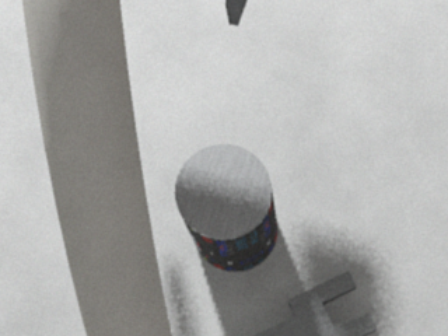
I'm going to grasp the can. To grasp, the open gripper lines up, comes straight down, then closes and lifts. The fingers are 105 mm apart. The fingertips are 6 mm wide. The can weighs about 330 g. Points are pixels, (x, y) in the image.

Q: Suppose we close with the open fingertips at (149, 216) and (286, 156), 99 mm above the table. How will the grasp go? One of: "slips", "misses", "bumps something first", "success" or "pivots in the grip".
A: success
